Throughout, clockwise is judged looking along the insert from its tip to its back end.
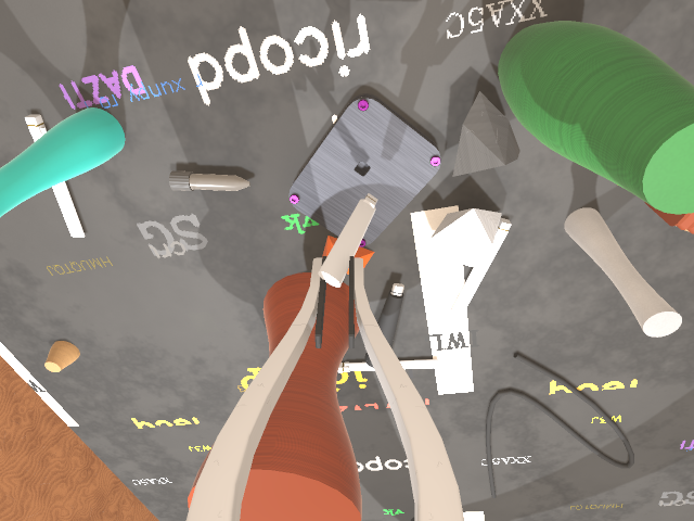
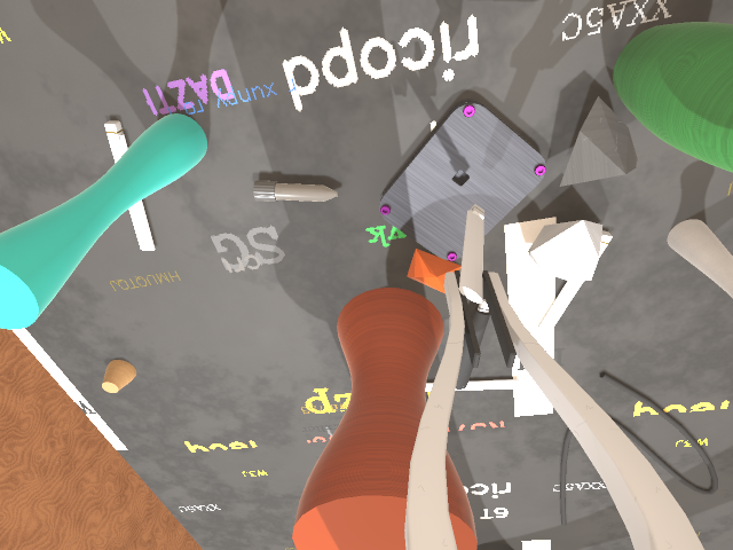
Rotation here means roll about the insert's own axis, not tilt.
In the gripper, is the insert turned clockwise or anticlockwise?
Anticlockwise
